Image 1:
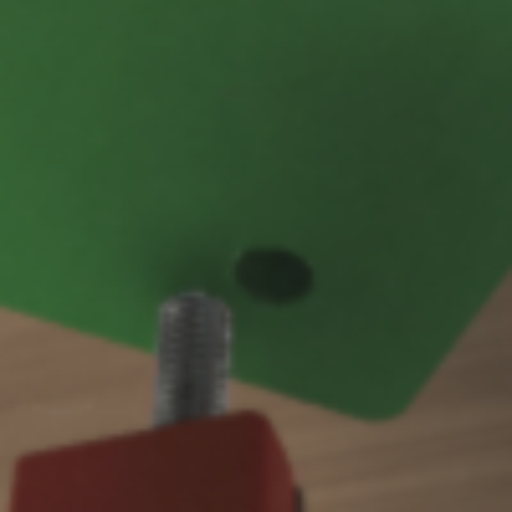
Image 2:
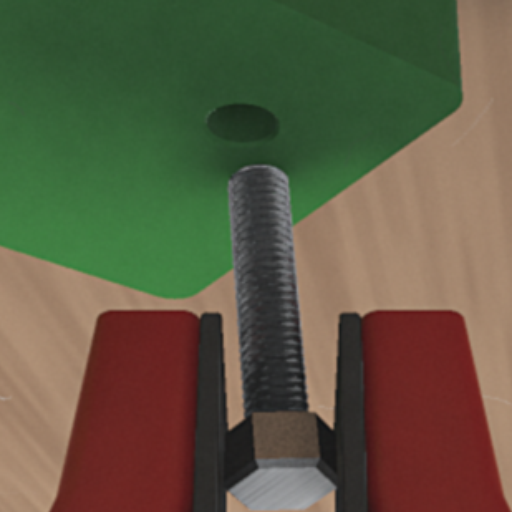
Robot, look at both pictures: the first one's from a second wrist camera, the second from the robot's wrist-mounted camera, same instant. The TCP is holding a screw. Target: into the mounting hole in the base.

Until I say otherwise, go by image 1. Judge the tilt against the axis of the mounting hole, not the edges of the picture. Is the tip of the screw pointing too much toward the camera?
Yes

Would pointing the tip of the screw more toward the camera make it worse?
Yes

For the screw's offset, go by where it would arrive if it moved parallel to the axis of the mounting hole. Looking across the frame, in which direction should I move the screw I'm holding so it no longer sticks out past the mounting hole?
To the right.

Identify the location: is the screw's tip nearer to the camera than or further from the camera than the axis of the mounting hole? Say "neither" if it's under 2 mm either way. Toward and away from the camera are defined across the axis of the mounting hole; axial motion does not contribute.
Further

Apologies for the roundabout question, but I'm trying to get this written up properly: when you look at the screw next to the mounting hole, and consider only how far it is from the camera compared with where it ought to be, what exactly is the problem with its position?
It's too far from the camera

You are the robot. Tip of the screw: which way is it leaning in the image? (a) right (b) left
b

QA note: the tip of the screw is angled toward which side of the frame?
Left
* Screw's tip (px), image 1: (195,312)
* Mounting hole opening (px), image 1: (272,277)
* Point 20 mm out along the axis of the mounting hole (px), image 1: (238,479)
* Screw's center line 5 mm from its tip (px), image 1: (192,361)
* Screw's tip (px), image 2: (257,181)
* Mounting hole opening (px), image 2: (241,126)
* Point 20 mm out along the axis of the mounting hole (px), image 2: (238,315)
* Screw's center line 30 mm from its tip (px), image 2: (280,456)
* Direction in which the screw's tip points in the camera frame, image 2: [-0.07, -0.85, 0.52]
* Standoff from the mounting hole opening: 1.8 mm
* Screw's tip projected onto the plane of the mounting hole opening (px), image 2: (257,166)
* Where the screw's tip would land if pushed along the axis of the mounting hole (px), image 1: (198,295)
